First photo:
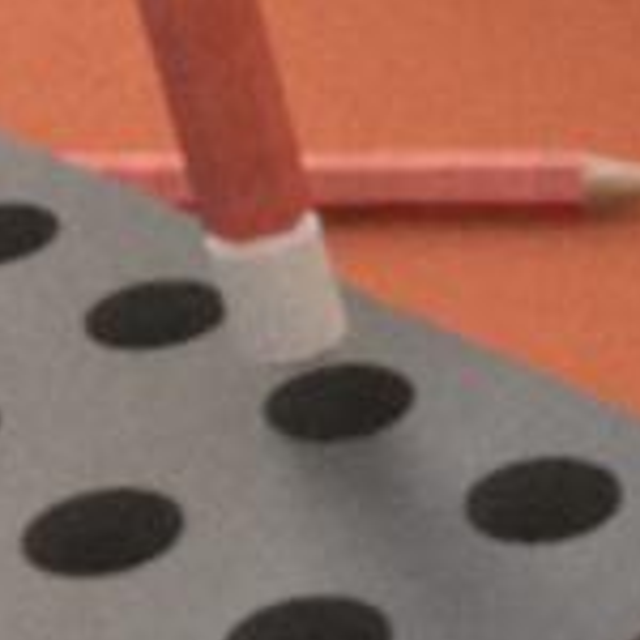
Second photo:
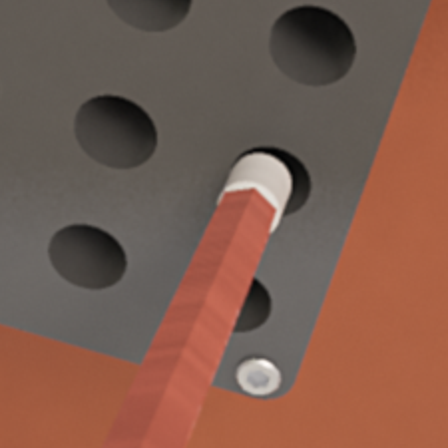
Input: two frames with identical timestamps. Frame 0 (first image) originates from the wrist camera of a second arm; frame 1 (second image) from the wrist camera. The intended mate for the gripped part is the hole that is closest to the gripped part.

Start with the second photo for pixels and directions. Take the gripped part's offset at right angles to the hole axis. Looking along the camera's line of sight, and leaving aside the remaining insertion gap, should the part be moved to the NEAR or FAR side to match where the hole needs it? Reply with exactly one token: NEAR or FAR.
FAR
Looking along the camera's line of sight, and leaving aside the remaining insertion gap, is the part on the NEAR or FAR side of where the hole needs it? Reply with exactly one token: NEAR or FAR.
NEAR
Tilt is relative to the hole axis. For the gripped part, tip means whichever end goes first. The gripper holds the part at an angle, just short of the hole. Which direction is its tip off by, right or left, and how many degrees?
Right, 2.8 degrees
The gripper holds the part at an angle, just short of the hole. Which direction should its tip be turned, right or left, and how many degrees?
Left, 2.8 degrees
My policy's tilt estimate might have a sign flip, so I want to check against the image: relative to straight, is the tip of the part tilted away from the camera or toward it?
The tip is tilted away from the camera.
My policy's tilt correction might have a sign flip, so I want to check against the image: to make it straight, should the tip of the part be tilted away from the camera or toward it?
The tip should be tilted toward the camera.
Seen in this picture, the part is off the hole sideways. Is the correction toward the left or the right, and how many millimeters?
Toward the right, 1.1 mm
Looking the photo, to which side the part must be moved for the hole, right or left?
Right
